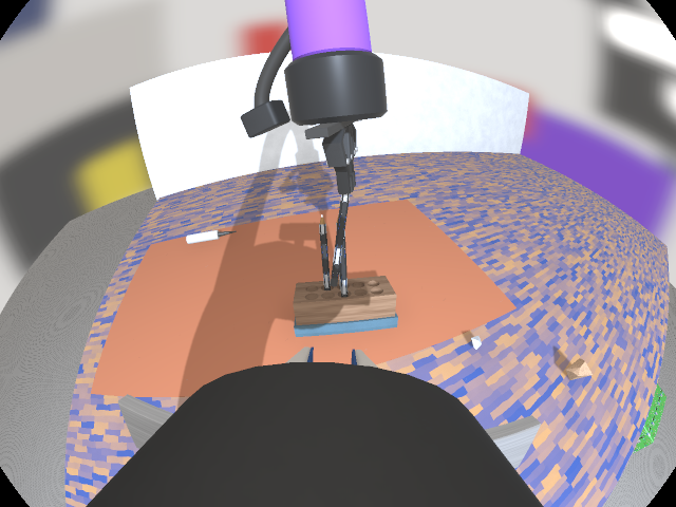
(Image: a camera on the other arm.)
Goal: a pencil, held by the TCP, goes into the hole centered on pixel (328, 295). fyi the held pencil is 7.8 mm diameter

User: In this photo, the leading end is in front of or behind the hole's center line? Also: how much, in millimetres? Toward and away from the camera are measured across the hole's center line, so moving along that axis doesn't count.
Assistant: Can't tell exactly from this view: somewhere between 12 mm in front and 1 mm in front. I'd look again from closer, or from another side.
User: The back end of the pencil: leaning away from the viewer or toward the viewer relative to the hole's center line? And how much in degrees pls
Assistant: Toward, 9°
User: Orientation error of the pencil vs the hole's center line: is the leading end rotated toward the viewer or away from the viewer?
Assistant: Away
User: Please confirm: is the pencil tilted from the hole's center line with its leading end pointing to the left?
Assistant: Yes
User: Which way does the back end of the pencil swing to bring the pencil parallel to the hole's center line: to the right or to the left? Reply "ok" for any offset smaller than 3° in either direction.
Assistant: Left
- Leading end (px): [333, 285]
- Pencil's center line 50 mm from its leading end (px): [339, 244]
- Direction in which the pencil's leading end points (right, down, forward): [-0.11, 0.87, 0.49]
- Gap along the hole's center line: 15 mm
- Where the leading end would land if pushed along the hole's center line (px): [334, 297]
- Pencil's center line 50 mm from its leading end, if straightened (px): [330, 241]
